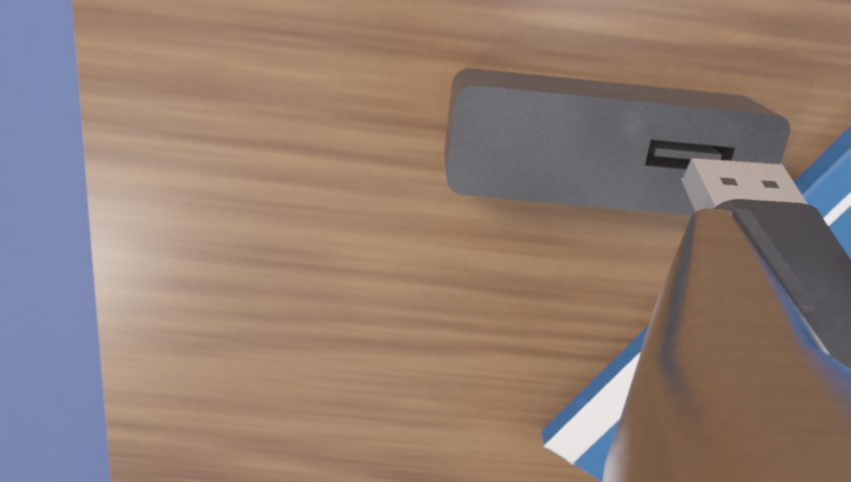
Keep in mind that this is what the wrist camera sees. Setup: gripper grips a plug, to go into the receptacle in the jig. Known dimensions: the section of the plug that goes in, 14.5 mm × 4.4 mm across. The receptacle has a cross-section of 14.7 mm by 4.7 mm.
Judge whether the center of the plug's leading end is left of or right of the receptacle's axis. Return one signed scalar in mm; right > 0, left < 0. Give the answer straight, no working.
1.9
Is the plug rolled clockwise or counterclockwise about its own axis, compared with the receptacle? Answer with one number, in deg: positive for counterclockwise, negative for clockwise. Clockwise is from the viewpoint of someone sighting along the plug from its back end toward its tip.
0
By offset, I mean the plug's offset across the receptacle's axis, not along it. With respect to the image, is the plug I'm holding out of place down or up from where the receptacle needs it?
up
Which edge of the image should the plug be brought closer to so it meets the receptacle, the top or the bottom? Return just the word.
bottom
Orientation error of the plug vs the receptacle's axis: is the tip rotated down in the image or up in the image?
Up
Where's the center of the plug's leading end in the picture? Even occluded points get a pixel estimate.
(731, 171)
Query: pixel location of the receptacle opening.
(689, 156)
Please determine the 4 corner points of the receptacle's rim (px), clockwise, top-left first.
(650, 139), (735, 147), (727, 173), (644, 165)
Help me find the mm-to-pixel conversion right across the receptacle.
5.8
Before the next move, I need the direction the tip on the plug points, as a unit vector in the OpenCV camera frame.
[-0.03, -0.68, 0.73]
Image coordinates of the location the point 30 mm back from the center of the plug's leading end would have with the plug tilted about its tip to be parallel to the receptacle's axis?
(835, 258)
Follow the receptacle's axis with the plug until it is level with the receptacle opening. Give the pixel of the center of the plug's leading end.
(702, 147)
